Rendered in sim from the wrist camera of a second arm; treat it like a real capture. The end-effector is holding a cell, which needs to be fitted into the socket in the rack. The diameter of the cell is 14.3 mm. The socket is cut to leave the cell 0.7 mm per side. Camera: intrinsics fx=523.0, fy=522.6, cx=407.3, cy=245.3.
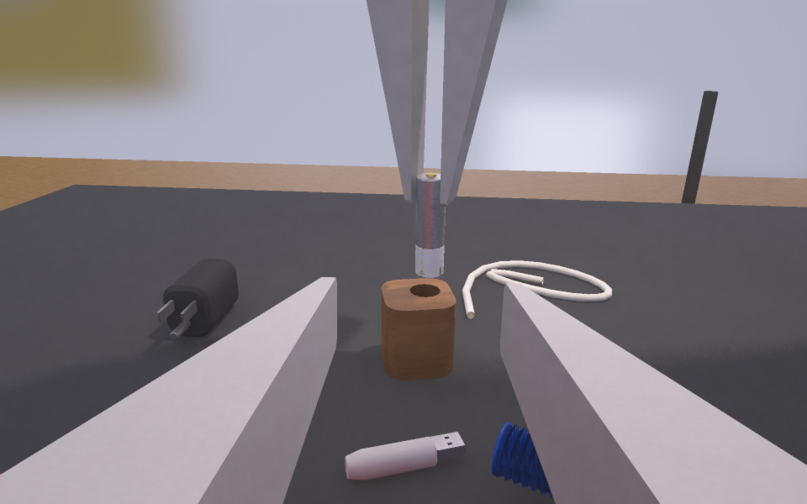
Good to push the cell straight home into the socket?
Not yet. Tilt the cell's rear end 2° farther from the camera, pivoting on its tip. Move the cell 2 mm left and 1 mm closer to the camera. Then slide it straight in.
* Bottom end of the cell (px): [429, 272]
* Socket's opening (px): [425, 290]
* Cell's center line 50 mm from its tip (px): [431, 176]
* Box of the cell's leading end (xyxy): [415, 266, 443, 278]
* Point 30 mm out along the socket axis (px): [426, 235]
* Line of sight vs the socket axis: 65°
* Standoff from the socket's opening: 10 mm
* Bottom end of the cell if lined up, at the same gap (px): [425, 272]
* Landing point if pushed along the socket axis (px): [428, 289]
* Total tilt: 2°
